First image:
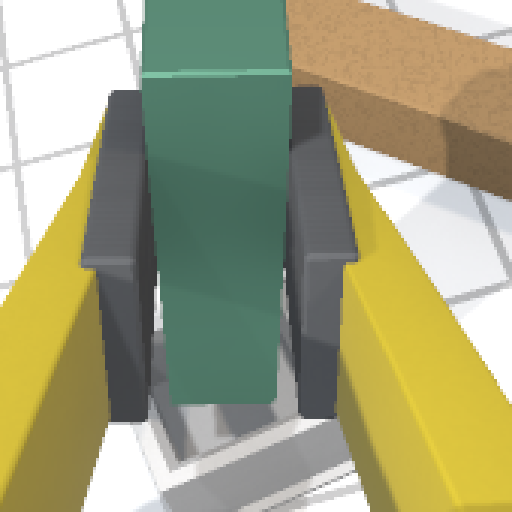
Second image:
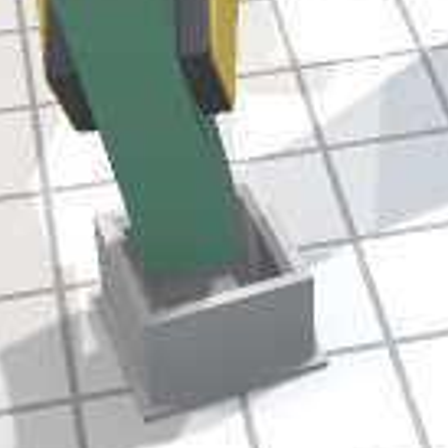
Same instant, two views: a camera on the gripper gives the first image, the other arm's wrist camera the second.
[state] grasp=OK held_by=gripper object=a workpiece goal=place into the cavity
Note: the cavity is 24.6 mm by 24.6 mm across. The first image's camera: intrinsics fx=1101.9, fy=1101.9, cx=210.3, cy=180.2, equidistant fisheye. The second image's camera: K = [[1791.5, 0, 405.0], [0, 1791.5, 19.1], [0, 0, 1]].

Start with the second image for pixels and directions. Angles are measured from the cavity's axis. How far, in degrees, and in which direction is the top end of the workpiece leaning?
8.9° to the left
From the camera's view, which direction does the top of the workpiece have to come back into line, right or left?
Right
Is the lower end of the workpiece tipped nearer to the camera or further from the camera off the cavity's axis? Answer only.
Further
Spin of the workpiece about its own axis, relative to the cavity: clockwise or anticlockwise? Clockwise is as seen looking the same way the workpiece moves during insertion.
Clockwise
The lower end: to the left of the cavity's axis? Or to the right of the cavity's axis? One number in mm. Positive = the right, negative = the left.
-1.0
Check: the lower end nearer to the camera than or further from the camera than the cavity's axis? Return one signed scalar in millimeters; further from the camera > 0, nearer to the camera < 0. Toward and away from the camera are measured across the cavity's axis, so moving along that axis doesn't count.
0.0
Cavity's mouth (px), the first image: (218,367)
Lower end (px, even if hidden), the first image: (222,361)
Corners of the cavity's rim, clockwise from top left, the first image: (126,337), (257,282), (315,398), (175,459)
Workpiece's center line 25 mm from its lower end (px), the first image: (220,269)
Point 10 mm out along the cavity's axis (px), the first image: (208,340)
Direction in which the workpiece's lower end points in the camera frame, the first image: [0.02, 0.67, 0.75]
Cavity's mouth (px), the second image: (200,245)
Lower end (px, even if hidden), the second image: (194,237)
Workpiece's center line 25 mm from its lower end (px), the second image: (166,146)
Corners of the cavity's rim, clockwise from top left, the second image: (120,222), (240,189), (283,268), (158,305)
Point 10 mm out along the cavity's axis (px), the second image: (197,205)
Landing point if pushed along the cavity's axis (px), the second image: (195,245)
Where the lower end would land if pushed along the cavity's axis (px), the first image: (224,366)
